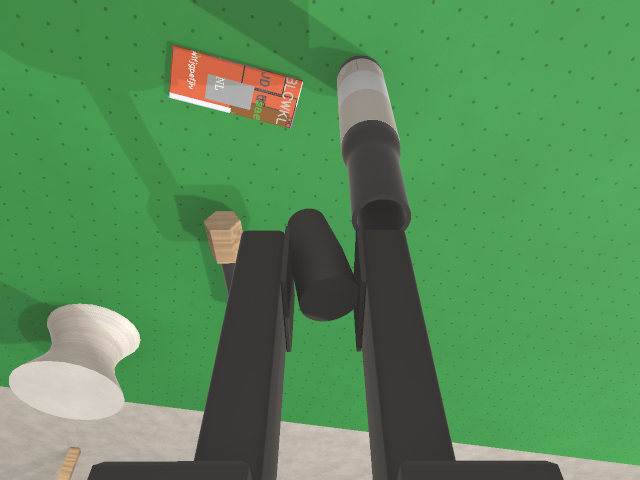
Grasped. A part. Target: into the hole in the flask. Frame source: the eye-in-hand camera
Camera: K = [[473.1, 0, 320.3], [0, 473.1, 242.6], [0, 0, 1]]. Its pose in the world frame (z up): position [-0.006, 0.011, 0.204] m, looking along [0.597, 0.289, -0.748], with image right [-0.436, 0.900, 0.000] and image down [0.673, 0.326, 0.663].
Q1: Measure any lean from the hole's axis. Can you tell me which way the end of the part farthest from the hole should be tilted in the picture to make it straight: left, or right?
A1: Left
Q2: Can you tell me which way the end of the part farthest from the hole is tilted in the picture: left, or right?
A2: Right
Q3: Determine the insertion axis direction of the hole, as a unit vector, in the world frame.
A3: [0.00, 0.00, -1.00]
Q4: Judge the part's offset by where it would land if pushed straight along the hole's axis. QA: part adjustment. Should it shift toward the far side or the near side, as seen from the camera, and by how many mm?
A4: Far side, 6.1 mm
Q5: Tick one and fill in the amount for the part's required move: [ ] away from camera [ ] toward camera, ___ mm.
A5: Away from camera, 6.1 mm
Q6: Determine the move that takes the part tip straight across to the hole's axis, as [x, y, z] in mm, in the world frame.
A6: [-5.2, 20.8, 0.0]
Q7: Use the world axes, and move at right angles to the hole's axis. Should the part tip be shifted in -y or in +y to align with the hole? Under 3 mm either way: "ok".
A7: +y
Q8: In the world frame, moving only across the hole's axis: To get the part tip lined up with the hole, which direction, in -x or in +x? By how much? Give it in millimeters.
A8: -x, 5.2 mm
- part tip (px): (306, 224)
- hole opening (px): (381, 219)
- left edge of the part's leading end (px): (287, 228)
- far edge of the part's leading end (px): (308, 238)
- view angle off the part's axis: 39 deg
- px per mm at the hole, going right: 3.5
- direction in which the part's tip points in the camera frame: [-0.21, -0.63, 0.74]
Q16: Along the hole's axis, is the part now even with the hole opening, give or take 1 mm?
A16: no
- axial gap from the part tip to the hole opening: 7.8 mm
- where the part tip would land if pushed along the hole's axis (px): (307, 206)
